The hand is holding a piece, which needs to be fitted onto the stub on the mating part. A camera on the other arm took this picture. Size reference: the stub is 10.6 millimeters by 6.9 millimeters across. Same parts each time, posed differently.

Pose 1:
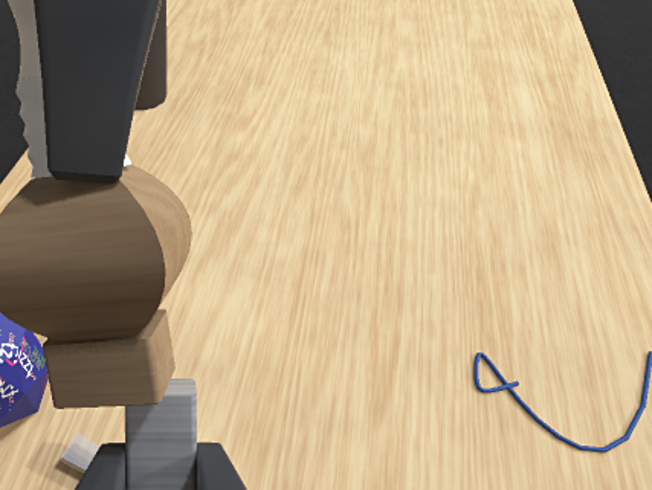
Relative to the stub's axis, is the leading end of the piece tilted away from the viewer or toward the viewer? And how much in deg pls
3° away
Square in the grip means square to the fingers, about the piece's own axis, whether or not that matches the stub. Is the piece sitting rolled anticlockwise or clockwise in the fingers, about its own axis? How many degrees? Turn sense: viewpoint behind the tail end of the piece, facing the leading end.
16° clockwise
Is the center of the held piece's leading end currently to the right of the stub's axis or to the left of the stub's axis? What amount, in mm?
6.4 mm left

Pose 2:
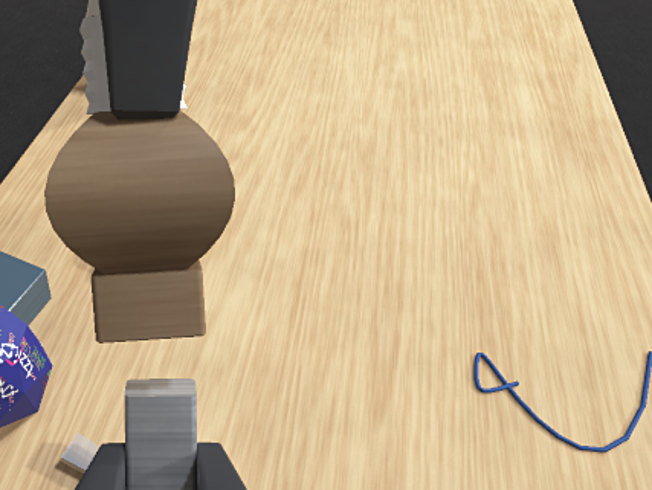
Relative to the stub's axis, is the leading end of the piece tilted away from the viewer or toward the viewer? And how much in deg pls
0°
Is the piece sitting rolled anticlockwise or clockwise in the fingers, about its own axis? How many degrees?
4° clockwise
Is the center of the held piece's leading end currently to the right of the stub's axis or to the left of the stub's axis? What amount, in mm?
1.3 mm left

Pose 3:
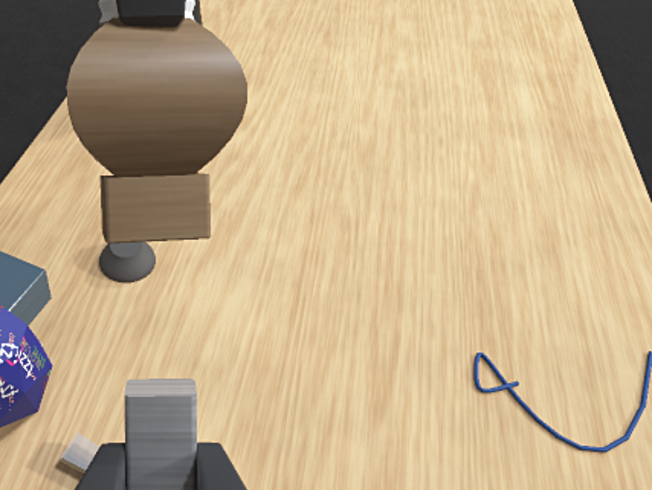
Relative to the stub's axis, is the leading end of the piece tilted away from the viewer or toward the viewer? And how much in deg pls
1° toward
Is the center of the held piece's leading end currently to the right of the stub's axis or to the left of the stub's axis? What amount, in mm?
0.7 mm left

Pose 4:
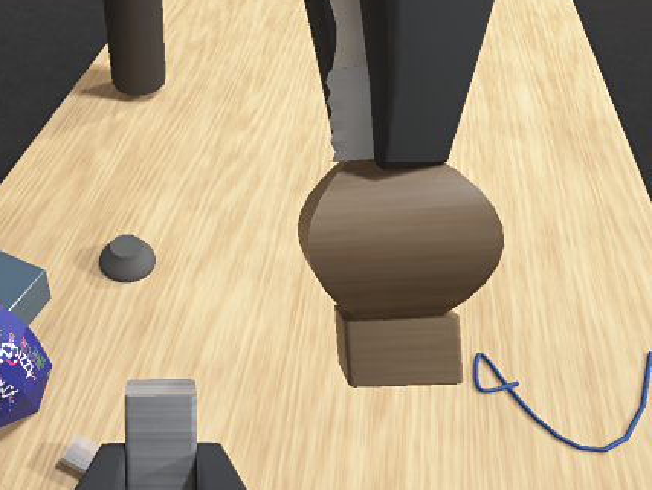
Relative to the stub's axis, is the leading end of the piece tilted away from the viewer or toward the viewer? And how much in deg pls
2° toward
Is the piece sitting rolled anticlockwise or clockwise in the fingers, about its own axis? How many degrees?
15° clockwise
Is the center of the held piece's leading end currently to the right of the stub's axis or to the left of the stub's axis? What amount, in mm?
34.5 mm right
